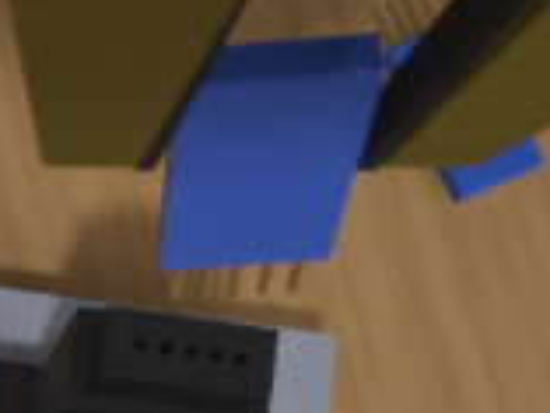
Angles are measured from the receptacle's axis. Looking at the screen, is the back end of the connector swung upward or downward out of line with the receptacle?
upward
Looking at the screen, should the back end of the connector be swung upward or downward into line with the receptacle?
downward
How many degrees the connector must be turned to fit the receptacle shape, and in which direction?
8° clockwise
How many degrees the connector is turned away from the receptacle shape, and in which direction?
8° counterclockwise
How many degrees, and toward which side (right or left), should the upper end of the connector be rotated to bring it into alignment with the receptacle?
9° to the right
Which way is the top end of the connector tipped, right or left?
It's tipped left.
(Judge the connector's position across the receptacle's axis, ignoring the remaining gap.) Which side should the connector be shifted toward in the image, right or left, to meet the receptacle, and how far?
Right, 0.9 mm
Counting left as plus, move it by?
-0.9 mm
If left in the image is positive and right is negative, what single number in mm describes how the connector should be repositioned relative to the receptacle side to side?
-0.9 mm
